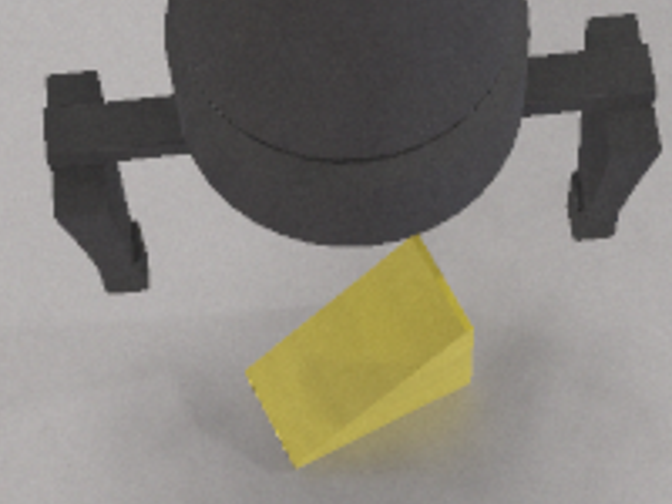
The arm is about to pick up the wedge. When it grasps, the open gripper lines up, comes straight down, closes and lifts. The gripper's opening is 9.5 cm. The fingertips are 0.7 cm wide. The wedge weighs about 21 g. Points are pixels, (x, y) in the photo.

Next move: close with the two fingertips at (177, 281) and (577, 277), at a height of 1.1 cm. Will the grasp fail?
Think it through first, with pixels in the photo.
Way in: clear.
The fingers overlap it by 2.3 cm from their tips.
They meet a corner or a slope.
That's too steep for friction to hold.
Answer: Yes
